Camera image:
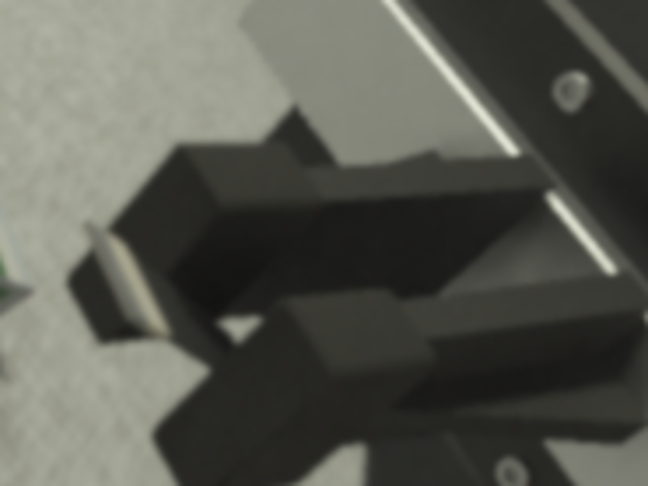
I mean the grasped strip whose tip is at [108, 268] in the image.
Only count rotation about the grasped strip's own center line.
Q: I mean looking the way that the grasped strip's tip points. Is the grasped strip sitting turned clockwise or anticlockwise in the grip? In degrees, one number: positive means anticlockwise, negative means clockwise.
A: +4
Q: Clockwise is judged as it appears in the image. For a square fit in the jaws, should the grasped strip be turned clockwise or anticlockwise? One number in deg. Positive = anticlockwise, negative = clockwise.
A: +4
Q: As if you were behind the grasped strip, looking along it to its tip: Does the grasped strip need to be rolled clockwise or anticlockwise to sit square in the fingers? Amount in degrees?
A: Clockwise, 4 deg
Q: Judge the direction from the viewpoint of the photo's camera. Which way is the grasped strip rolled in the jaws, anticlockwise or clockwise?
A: Clockwise
